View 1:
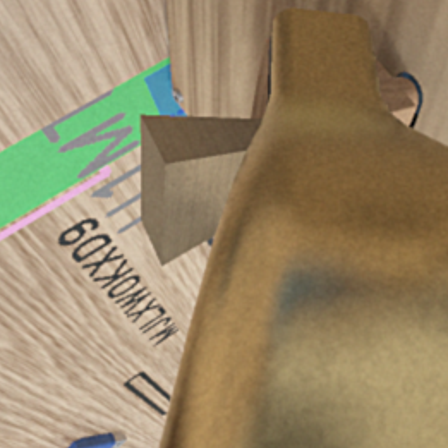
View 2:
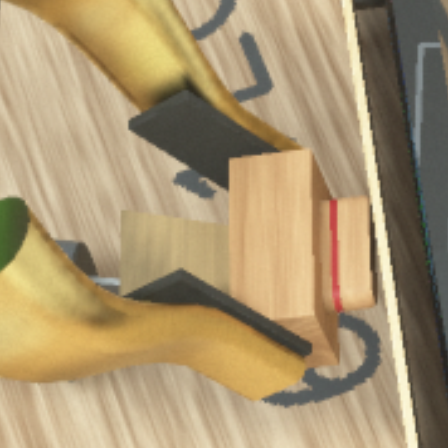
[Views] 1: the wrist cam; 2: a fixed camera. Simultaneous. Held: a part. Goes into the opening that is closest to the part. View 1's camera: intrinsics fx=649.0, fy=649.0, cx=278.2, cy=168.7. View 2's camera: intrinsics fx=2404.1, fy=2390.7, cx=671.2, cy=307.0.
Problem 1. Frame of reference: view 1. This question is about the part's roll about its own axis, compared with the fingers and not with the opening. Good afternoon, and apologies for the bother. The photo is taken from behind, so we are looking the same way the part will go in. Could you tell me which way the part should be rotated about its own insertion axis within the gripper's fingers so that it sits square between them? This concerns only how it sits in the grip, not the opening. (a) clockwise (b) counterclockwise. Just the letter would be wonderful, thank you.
b
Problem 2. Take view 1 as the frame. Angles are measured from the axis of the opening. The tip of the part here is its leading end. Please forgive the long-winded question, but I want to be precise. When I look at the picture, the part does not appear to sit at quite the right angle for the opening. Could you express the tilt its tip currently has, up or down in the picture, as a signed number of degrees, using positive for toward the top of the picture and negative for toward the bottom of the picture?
-9°
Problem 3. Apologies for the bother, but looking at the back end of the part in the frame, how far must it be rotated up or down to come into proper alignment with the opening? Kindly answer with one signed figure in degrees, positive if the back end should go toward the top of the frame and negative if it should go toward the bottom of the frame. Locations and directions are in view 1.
-9°
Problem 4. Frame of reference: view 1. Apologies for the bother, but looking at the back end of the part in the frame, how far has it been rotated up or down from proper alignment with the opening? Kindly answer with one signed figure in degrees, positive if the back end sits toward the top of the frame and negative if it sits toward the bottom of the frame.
+9°
